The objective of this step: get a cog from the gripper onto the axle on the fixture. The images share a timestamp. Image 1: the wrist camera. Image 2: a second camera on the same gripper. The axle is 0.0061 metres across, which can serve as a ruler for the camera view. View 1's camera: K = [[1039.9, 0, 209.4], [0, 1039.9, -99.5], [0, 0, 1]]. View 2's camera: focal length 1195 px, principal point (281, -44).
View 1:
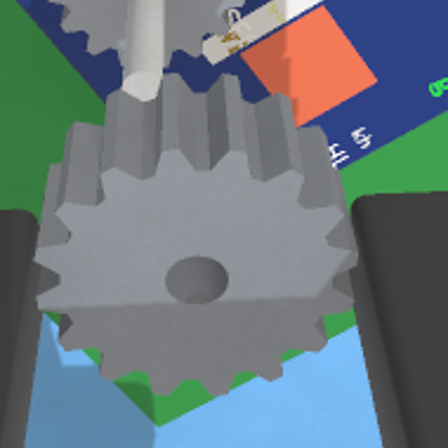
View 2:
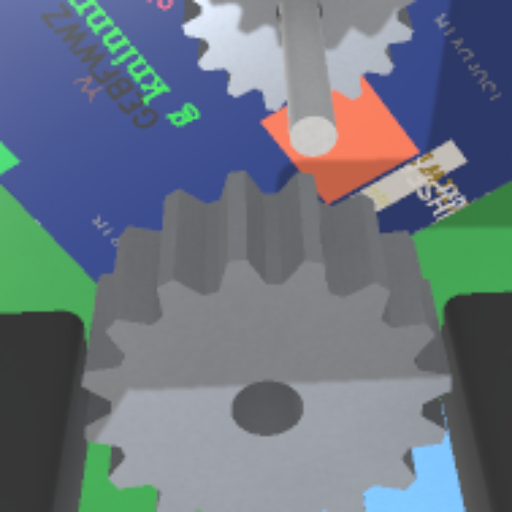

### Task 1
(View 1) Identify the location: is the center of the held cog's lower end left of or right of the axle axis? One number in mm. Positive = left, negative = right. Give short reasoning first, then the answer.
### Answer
Leading end at (194, 195), axle at (142, 89)
Gap along the axis ≈ 28.1 mm
Pushed straight on, it lands at (189, 70)
Its miss has a component of 47.2 px right
Scale that way ≈ 6.78 px/mm
Offset = 47.2 / 6.78 = 7.0 mm
=> -7.0

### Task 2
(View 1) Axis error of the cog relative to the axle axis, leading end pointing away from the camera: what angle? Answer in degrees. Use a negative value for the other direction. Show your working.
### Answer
Leading end at (194, 195)
10 mm back along its center line: (196, 254)
If it were straight, that would be at (195, 253)
The difference has a component of 1.1 px away from the camera
At about 6.9 px/mm, that's 1.1 / 6.9 = 0.2 mm
Its rear end leans asin(0.2 / 10) = 1° that way, so its leading end points towards the camera
=> -1

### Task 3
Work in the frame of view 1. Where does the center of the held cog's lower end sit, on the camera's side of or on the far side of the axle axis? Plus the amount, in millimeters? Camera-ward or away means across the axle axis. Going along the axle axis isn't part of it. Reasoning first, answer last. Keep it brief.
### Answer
View 1: leading end at (194, 195), axle at (142, 89)
View 2: leading end at (263, 309), axle at (313, 136)
Let g be the gap along the axis, d the offset away from view 1's camera, and s the offset to the right in view 1
s ≈ 7.0 mm
In view 1 it looks 12.6 mm out along the axis: 0.55 g + 0.83 d - 0.03 s = 12.6
In view 2 it looks 17.7 mm out along the axis: 0.56 g - 0.82 d - 0.1 s = 17.7
Solving: g = 28.1 mm, d = -3.2 mm
=> camera's side, 3.2 mm
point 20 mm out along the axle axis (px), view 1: (138, 175)
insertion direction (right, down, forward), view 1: [-0.04, -0.40, 0.92]
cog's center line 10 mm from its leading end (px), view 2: (266, 378)
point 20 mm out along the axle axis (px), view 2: (324, 236)
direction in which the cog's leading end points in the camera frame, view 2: [-0.04, -0.41, 0.91]
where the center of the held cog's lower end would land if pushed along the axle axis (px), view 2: (258, 158)
